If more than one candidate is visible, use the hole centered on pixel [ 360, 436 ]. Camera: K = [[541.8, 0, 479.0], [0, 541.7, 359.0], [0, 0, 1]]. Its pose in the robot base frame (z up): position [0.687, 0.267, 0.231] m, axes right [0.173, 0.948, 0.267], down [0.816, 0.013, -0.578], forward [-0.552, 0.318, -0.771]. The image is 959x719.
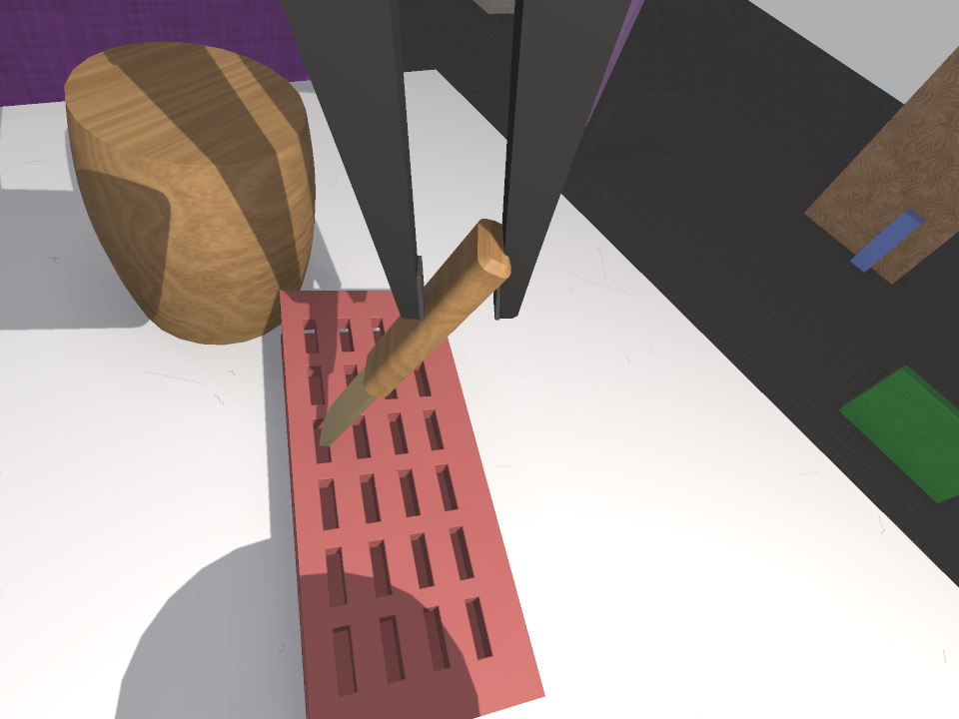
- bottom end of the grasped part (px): x=322, y=433
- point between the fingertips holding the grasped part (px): x=459, y=309
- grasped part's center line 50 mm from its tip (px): x=373, y=378
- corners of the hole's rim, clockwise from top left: x=351, y=415, x=364, y=414, x=370, y=457, x=357, y=458

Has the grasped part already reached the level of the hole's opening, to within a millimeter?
yes
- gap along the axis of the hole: 1 mm
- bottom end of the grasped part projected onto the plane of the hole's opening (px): x=322, y=434
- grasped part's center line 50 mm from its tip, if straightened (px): x=329, y=357

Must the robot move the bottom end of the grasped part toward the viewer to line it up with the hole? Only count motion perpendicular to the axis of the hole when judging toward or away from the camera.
no

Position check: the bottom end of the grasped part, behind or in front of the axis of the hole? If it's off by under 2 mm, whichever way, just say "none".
none

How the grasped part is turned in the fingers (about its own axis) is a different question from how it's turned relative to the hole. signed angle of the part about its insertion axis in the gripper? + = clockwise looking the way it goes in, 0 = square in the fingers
+3°

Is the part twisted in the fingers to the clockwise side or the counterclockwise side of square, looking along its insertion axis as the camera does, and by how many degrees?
the clockwise side, 3 degrees

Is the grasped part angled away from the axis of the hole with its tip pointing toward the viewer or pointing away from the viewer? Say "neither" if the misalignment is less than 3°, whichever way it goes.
away

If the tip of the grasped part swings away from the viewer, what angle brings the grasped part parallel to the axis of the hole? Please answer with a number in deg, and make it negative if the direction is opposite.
-5

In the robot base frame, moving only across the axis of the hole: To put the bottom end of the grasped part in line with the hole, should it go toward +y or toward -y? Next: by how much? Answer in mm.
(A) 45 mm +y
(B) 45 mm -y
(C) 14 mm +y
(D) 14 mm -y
C

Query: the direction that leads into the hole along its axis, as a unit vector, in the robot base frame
[0.00, 0.00, -1.00]

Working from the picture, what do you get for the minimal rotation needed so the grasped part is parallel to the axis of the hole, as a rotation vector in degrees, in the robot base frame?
[15, -7, 0]

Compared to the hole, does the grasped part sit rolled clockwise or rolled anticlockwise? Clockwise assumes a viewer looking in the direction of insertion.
clockwise

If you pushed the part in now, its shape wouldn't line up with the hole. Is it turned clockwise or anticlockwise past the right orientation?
It's turned clockwise past it.
